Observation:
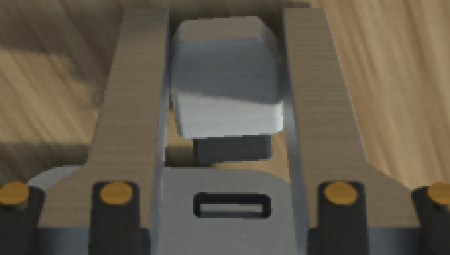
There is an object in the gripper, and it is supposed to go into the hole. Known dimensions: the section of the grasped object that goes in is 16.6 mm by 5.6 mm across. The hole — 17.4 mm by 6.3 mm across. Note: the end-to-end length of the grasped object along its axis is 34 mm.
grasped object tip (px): (233, 152)
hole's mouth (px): (231, 205)
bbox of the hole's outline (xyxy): [191, 192, 272, 218]
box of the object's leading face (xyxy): [194, 141, 272, 164]
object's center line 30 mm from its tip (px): (222, 45)
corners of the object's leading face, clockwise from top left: (195, 145), (271, 141), (272, 160), (194, 164)
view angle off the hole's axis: 35°
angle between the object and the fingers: 84°
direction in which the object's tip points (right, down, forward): [0.08, 0.84, 0.53]

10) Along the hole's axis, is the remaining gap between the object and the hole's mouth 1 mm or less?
no
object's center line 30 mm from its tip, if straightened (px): (239, 55)
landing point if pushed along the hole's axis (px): (231, 187)

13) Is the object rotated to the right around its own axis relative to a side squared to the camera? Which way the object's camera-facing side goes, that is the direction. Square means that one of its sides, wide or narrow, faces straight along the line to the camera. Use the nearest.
no

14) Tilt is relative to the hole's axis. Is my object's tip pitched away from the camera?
No.

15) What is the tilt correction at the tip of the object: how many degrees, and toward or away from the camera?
6° away from the camera

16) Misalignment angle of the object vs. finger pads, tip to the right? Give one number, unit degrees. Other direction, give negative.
5

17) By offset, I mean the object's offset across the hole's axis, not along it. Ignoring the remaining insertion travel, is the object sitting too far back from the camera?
Yes.

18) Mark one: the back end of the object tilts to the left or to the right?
left

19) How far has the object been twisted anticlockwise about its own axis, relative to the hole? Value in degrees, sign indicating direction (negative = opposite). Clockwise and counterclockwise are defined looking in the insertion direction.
0
